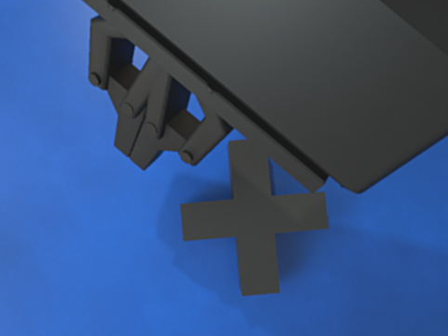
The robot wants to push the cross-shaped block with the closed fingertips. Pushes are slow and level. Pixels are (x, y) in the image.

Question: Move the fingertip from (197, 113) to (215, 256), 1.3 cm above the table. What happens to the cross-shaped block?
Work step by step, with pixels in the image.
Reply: In the image, it goes mostly down.
The center of mass is at (252, 215).
The push's line passes left of the center of mass.
Pushing down, left of the center of mass, turns it counterclockwise.
Answer: It slides, and turns counterclockwise by about 40° (seen from above).
